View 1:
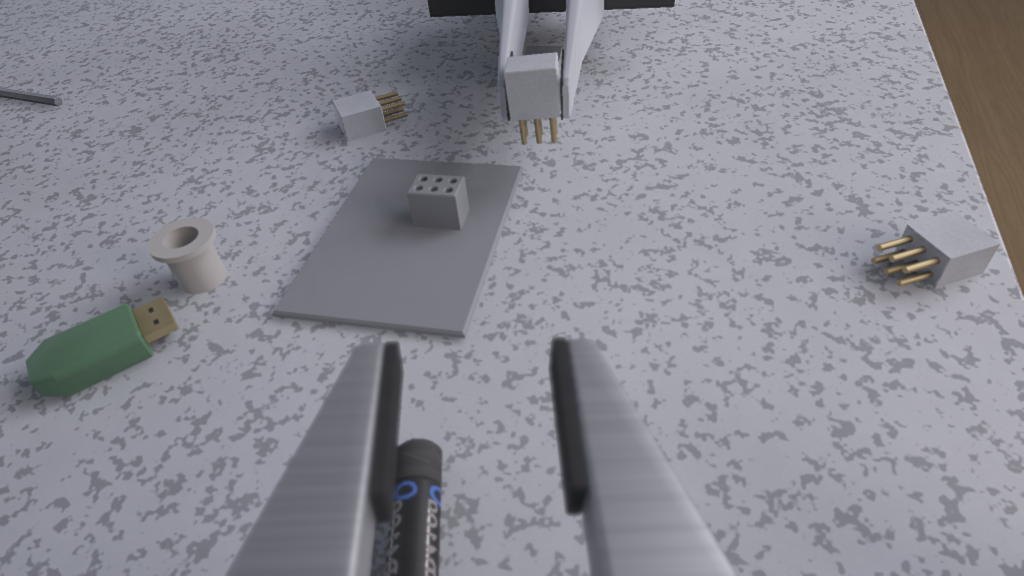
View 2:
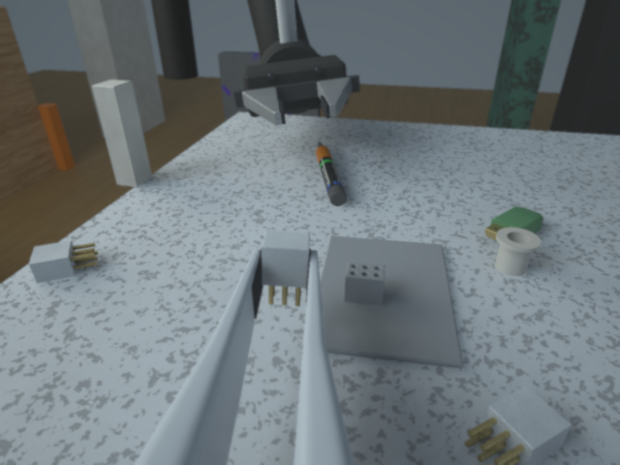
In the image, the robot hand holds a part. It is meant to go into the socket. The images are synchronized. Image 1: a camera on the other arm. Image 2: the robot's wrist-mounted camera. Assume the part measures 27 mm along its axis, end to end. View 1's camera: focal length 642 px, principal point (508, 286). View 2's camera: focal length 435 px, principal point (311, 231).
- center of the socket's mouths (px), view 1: (435, 184)
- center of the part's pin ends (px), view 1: (539, 138)
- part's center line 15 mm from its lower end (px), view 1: (535, 98)
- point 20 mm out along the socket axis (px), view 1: (425, 129)
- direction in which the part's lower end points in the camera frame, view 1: [0.14, 0.71, 0.69]
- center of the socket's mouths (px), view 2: (365, 270)
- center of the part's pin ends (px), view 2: (284, 299)
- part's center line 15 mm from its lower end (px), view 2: (285, 268)
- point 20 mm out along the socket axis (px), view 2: (368, 230)
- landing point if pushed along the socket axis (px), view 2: (285, 304)
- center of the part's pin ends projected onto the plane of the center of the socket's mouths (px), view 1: (540, 144)
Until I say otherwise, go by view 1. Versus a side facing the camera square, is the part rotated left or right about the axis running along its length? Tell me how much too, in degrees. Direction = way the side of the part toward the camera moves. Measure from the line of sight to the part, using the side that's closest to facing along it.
7 deg left
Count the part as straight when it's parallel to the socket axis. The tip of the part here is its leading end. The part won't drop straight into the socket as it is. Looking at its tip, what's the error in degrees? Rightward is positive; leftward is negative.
+4°
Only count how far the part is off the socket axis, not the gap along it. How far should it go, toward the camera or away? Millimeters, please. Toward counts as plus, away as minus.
+17.2 mm
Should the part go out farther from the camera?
No
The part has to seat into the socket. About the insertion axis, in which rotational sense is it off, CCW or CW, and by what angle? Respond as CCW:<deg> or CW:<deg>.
CCW:7
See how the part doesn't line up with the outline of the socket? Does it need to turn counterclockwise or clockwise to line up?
clockwise
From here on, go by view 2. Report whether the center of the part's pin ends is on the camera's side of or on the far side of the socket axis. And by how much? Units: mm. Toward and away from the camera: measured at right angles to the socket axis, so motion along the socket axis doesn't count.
23.2 mm to the camera's side
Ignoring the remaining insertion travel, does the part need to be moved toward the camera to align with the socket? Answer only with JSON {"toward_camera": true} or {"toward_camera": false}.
{"toward_camera": false}
